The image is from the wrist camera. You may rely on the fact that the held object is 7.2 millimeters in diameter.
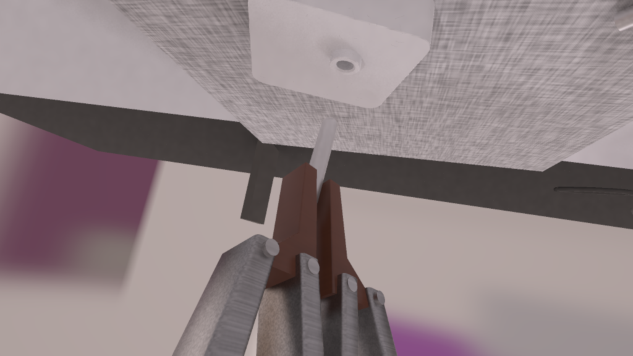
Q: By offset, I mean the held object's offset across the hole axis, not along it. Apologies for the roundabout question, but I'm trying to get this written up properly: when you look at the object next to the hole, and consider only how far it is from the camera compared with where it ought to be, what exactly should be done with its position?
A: Move it closer to the camera
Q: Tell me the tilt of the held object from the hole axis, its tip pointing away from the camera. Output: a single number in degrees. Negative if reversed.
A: 15
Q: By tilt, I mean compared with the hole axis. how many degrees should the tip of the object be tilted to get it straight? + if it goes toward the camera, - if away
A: +15°
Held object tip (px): x=331, y=119
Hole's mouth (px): x=344, y=66
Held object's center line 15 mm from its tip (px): x=323, y=147
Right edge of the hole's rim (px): x=353, y=68
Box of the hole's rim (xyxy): [336, 61, 353, 71]
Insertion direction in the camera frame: [0.17, -0.96, 0.22]
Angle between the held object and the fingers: 19°
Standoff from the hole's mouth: 25 mm
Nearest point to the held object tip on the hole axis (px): x=335, y=118
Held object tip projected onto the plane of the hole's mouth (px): x=340, y=68
